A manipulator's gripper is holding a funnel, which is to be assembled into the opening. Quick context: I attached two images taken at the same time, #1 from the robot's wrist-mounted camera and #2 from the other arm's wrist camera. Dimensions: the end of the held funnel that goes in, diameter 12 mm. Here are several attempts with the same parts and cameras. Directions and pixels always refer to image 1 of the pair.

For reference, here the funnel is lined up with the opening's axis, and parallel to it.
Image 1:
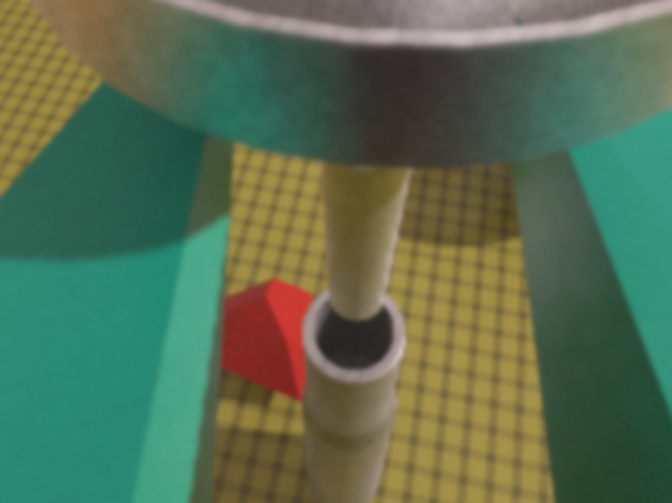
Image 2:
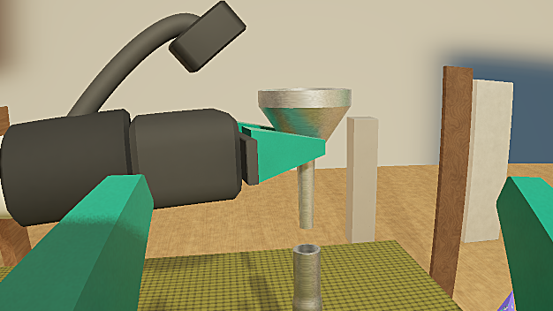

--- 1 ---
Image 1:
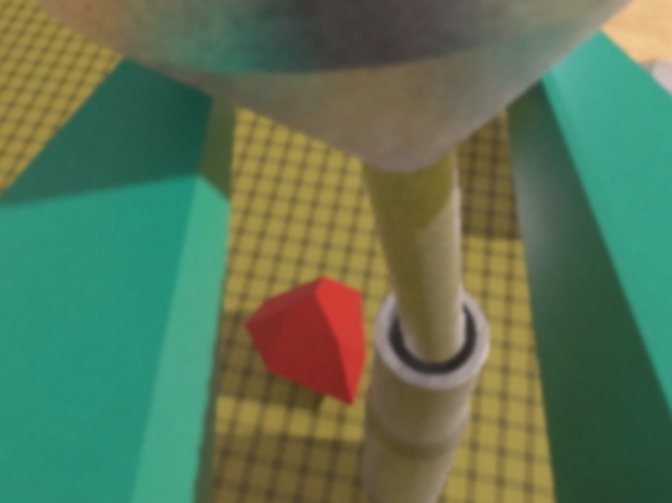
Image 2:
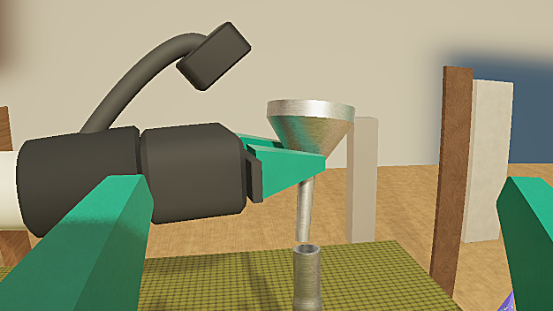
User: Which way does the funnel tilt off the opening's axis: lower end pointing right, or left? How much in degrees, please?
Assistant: 10° right
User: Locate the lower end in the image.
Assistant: (433, 334)
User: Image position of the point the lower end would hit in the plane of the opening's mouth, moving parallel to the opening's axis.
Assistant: (430, 348)
